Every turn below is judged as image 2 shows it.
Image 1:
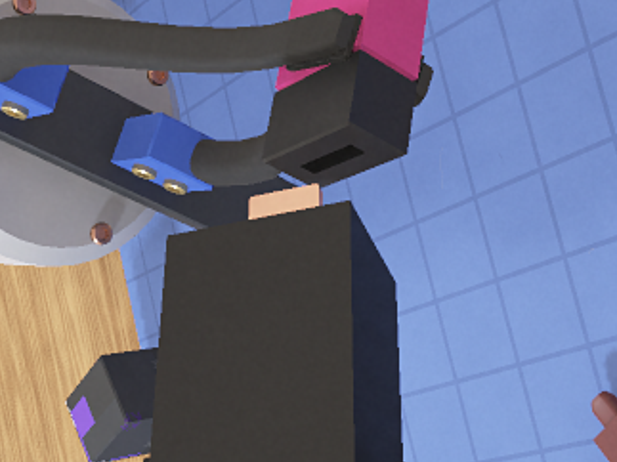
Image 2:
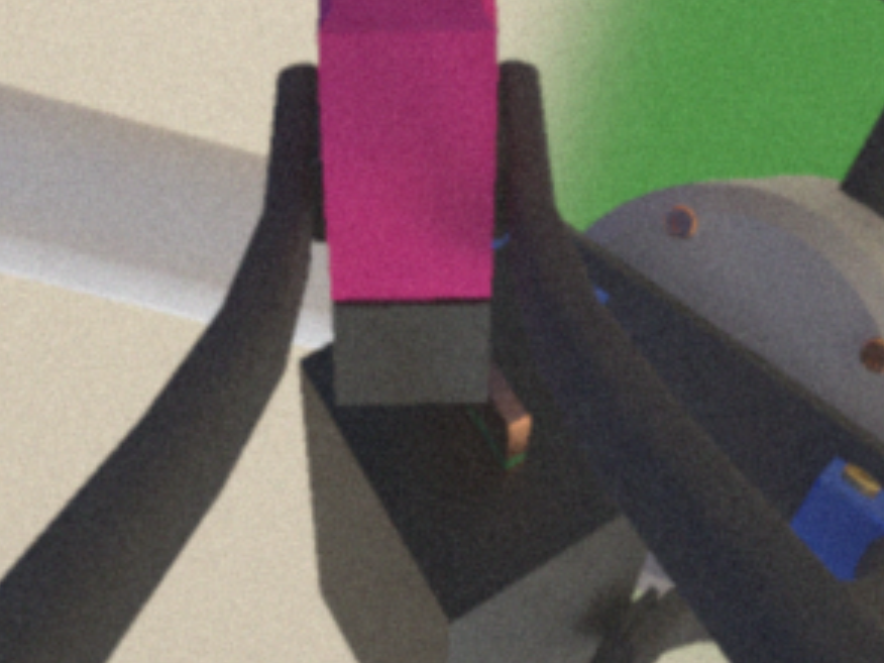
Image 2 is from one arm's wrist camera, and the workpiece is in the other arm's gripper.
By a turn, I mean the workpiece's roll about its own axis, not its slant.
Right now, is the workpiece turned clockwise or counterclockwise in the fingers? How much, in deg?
21° clockwise
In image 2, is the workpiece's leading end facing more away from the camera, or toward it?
toward
